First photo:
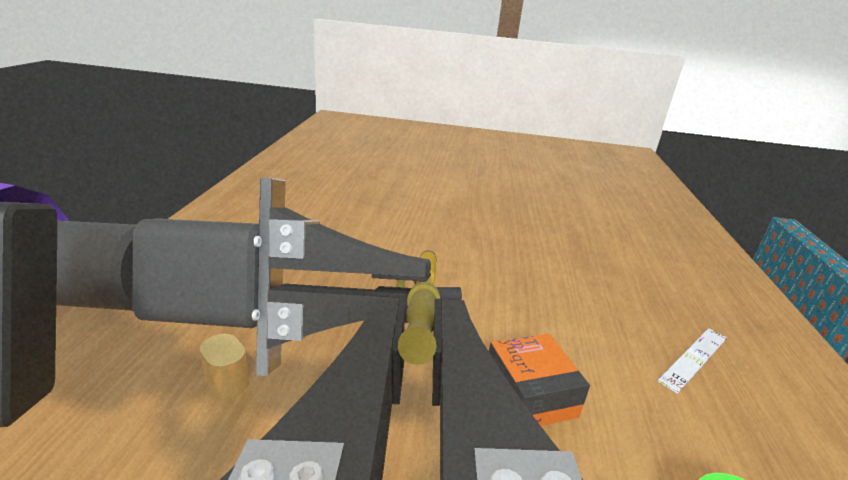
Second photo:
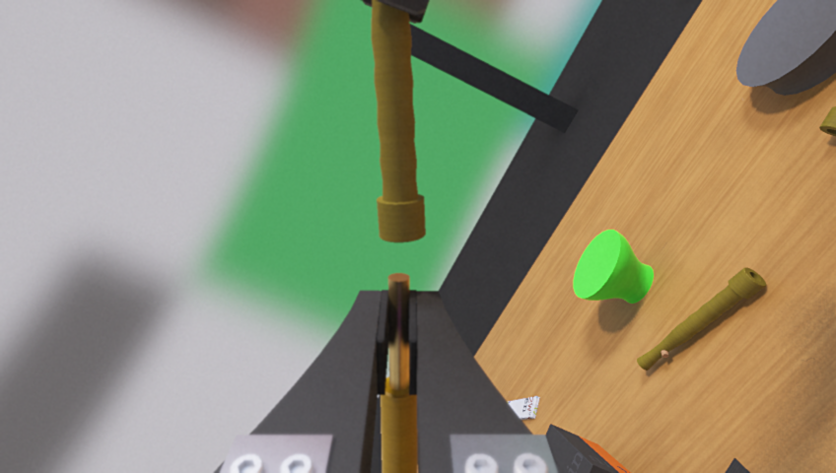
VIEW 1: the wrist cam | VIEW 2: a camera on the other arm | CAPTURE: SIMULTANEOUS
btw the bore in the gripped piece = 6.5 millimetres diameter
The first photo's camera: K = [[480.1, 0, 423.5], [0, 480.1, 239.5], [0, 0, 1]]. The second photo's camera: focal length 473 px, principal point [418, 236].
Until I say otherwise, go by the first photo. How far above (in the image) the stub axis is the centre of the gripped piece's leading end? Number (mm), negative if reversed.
-1.1
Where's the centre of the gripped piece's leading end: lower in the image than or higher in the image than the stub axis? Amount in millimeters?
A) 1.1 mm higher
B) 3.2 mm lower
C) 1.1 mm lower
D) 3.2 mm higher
C
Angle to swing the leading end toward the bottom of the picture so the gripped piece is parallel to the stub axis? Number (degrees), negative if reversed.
-3
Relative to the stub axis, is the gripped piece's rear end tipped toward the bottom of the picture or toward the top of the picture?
up
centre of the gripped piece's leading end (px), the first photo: [424, 297]
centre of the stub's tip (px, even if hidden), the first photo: [421, 289]
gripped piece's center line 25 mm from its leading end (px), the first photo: [422, 306]
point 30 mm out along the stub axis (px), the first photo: [418, 303]
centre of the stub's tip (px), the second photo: [398, 277]
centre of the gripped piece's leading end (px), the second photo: [402, 235]
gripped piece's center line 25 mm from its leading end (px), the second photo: [397, 144]
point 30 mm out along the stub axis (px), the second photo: [398, 171]
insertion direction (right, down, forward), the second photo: [-0.01, 0.95, 0.32]
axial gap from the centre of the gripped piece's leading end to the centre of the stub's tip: 11.8 mm
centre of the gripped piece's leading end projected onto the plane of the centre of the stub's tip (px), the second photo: [402, 274]
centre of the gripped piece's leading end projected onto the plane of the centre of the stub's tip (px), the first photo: [425, 292]
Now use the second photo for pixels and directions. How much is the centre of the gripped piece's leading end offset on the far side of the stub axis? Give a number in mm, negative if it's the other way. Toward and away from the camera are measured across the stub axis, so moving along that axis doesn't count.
+1.6
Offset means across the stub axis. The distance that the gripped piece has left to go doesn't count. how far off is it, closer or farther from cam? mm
farther, 1.6 mm
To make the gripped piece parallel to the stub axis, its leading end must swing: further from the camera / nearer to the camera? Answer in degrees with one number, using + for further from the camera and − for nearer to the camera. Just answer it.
0
